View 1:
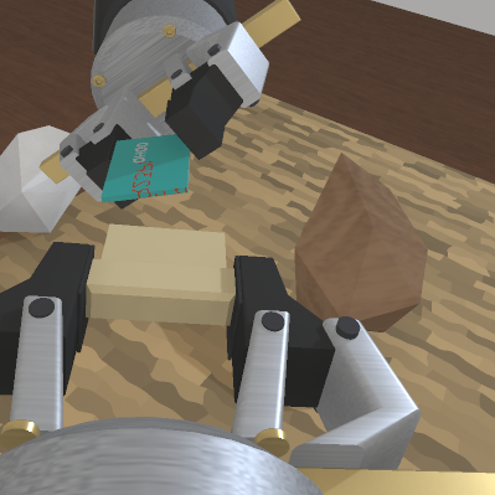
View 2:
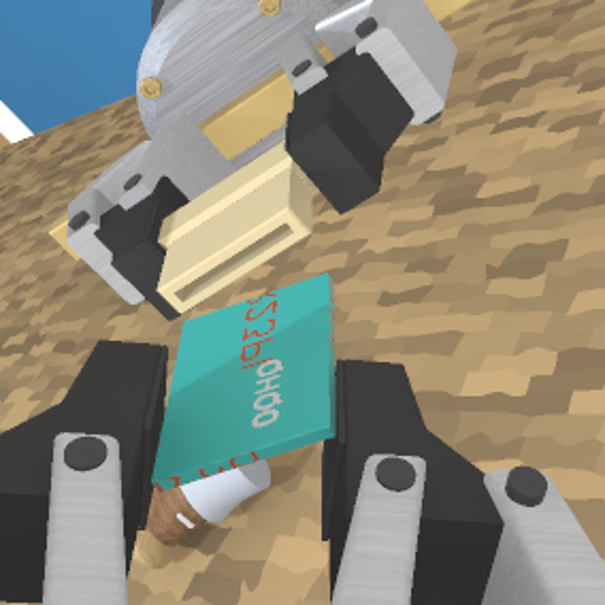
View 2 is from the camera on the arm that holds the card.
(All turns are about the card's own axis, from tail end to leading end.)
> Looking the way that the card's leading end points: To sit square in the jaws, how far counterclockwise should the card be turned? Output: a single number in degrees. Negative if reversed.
-29
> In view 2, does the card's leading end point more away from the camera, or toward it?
Away
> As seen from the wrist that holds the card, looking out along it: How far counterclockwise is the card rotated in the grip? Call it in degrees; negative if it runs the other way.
29
